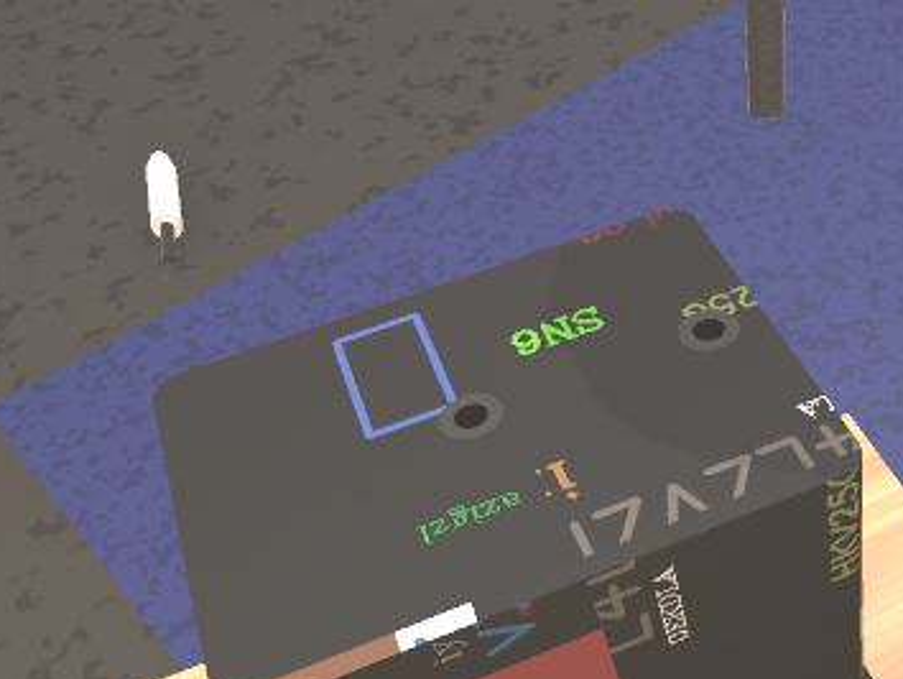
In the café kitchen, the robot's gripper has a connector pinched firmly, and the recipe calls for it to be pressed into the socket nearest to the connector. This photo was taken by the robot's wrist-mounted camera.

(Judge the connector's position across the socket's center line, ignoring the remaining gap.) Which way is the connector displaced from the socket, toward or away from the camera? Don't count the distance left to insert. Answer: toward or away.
away
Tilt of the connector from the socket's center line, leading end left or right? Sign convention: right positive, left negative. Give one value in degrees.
-3
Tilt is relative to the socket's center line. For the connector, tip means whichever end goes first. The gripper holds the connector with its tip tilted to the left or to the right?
The tip is tilted to the left.
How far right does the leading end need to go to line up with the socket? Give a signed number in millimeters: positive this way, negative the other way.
-9.4
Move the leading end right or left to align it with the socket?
left
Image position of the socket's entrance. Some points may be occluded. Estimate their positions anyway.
[708, 330]
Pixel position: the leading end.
[766, 112]
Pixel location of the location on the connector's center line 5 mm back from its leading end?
[765, 68]
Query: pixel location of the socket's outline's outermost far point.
[708, 319]
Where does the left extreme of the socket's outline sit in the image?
[692, 331]
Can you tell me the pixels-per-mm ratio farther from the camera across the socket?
5.2
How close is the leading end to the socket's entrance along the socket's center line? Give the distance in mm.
26.0 mm
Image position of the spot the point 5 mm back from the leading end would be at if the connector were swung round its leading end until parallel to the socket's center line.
[763, 68]
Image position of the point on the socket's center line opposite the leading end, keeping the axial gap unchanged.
[682, 141]
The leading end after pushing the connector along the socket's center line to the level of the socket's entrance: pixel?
[780, 302]
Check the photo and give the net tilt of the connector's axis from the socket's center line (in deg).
3 deg
